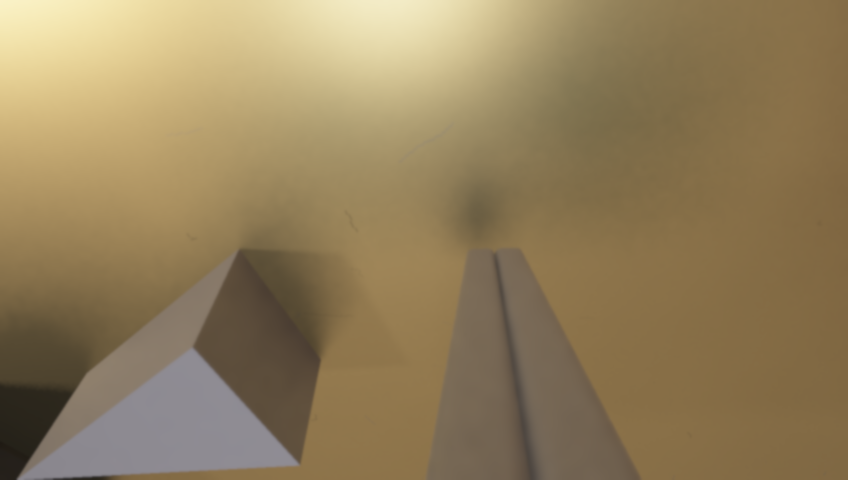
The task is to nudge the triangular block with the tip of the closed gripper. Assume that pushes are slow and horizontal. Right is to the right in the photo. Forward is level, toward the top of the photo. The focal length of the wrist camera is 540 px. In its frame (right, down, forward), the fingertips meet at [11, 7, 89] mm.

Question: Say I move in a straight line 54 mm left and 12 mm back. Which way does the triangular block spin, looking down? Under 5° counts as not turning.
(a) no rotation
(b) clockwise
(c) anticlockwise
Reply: c
